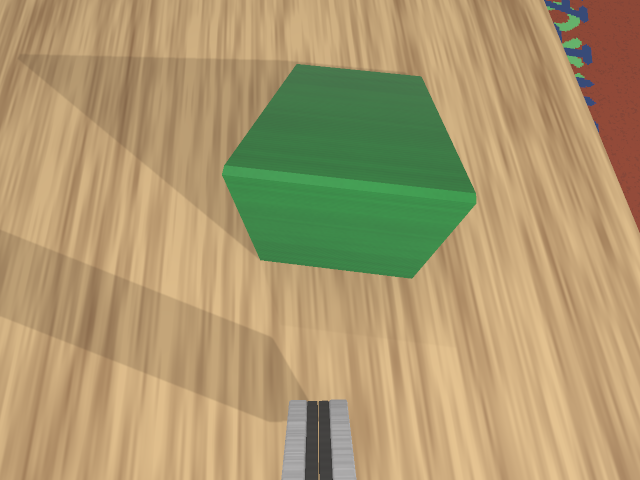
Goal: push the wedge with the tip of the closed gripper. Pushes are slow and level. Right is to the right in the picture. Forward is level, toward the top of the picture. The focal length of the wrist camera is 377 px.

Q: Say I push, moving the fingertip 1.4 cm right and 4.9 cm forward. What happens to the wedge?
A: It slides, and turns counterclockwise by about 10° (seen from above).
